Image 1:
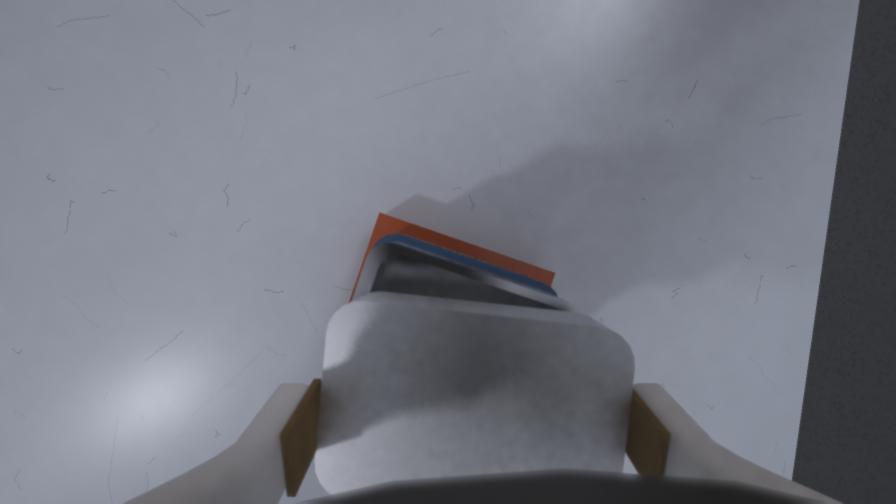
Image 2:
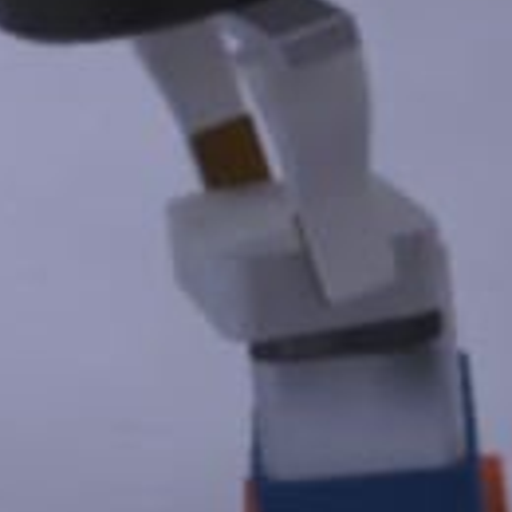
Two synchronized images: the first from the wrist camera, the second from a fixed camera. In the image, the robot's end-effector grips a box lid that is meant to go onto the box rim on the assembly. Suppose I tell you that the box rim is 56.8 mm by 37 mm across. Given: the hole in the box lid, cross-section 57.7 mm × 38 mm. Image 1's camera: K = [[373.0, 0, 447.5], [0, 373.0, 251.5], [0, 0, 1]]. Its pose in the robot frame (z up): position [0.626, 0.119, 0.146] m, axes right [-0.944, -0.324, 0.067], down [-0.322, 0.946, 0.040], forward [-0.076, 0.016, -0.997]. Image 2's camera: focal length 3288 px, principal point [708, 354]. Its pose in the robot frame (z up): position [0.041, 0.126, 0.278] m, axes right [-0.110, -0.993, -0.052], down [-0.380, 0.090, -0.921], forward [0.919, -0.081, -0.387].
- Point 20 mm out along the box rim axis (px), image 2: [341, 196]
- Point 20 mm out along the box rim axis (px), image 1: [471, 375]

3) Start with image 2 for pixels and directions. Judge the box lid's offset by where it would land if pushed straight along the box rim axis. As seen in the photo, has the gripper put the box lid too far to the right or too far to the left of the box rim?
It has put it too far to the left.

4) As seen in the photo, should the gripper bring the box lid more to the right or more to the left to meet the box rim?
It should bring it more to the right.

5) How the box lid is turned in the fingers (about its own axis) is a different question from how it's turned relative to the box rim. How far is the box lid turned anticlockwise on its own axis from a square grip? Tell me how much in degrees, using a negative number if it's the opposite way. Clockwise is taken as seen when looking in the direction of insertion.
-6
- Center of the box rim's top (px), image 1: [460, 345]

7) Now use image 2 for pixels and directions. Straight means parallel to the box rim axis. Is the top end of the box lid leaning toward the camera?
No

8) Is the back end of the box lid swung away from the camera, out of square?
Yes
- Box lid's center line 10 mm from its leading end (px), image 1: [470, 405]
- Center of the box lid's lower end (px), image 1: [470, 386]

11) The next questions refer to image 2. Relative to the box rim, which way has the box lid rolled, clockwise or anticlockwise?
Anticlockwise
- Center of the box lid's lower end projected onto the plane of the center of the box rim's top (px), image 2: [309, 311]
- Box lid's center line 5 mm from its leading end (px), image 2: [303, 264]
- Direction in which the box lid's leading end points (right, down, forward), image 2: [0.09, 0.96, 0.27]
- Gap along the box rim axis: 0.0040 m

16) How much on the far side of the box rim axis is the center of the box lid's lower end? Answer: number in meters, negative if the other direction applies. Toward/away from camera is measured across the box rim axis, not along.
-0.0044
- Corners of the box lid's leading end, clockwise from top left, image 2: [168, 275], [376, 240], [456, 308], [229, 347]
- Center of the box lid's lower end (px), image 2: [307, 291]
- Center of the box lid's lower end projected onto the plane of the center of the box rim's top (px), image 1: [468, 380]

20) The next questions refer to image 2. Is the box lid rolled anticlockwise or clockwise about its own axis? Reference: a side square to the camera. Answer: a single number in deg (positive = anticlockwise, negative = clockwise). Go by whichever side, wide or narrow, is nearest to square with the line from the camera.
11
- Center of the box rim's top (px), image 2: [351, 298]
